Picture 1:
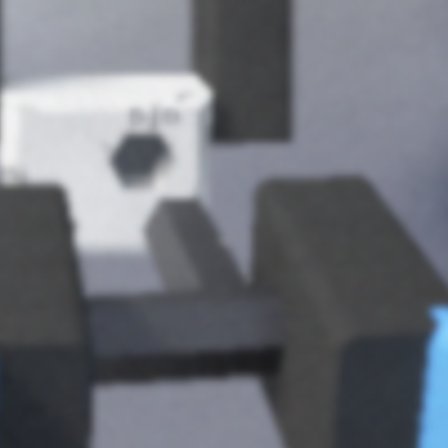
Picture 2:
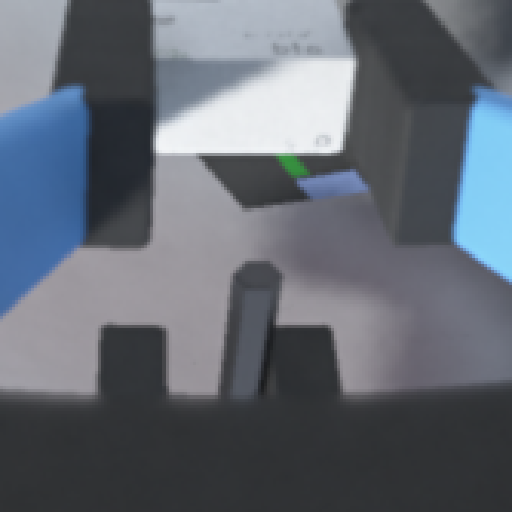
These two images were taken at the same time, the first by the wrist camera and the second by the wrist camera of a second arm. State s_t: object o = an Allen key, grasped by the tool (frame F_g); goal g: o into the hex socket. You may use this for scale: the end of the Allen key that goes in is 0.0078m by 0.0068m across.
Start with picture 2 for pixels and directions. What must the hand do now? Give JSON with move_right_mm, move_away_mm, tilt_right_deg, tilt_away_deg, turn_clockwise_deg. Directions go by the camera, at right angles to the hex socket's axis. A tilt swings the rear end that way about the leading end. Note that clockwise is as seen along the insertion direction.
{"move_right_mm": -0.7, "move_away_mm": -1.2, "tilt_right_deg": 0, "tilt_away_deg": 0, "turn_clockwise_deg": 2}

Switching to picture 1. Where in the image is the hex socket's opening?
(142, 161)

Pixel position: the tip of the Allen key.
(178, 227)

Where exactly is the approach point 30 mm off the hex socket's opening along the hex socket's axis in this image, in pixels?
(170, 220)

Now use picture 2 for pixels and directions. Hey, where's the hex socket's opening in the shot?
(271, 127)

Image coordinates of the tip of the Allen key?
(257, 273)

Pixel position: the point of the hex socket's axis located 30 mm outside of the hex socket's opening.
(251, 283)

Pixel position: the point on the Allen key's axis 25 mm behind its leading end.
(243, 378)

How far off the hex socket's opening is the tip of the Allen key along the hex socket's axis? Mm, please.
28.8 mm

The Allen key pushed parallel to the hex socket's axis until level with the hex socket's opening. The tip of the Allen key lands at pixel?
(276, 123)

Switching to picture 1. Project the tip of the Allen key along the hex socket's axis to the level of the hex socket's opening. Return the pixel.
(149, 169)

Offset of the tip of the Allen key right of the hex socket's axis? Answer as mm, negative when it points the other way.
+0.9
